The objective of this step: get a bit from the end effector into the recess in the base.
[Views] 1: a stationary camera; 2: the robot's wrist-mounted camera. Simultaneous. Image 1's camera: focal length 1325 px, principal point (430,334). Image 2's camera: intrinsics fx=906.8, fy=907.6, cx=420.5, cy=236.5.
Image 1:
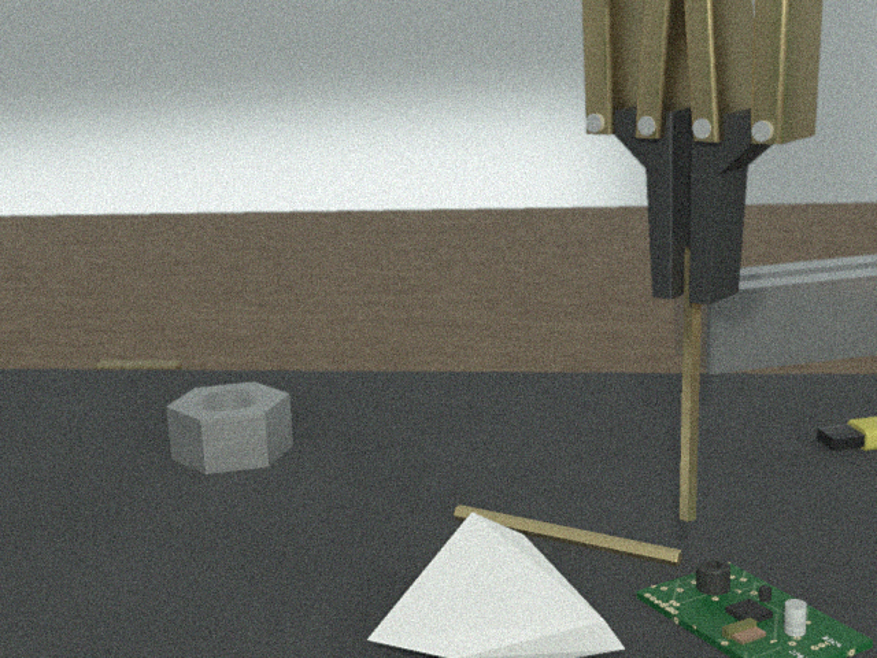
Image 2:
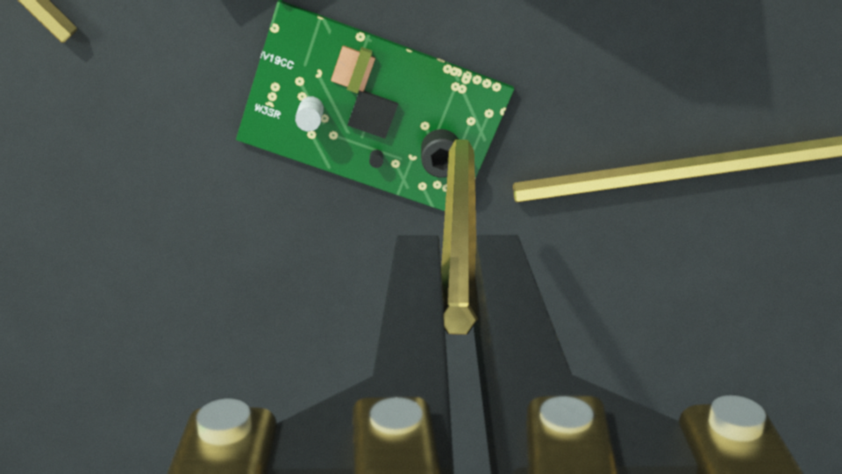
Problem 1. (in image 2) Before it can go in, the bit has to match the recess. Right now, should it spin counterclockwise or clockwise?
clockwise
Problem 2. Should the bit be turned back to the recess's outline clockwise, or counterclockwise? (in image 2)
clockwise
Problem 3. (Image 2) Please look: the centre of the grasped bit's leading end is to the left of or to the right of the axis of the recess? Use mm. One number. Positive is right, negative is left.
4.3
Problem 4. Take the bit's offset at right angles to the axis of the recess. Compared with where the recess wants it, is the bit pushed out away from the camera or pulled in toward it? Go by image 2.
Pulled in
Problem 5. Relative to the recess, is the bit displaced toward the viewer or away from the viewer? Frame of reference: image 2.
Toward the viewer
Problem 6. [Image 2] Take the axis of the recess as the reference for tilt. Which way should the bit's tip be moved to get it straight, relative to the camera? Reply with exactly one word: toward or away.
toward
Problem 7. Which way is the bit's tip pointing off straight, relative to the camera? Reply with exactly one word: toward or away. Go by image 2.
away
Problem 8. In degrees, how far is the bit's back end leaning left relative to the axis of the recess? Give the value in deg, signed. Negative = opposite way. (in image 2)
3
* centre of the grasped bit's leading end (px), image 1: (687,517)
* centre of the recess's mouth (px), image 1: (713,564)
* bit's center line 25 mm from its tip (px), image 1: (689,432)
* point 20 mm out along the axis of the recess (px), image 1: (714,495)
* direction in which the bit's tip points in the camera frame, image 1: [0.05, 0.93, 0.36]
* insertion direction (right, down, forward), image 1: [0.04, 0.96, 0.27]
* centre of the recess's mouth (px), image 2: (441,159)
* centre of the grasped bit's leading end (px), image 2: (461,149)
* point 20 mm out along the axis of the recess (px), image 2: (445,195)
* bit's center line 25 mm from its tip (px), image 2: (460,189)
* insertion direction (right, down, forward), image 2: [-0.01, -0.44, 0.90]
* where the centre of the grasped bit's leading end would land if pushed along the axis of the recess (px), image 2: (458,123)
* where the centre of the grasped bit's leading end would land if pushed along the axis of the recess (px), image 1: (687,572)
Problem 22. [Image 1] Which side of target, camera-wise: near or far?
Near.
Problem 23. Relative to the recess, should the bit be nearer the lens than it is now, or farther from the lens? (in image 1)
Farther
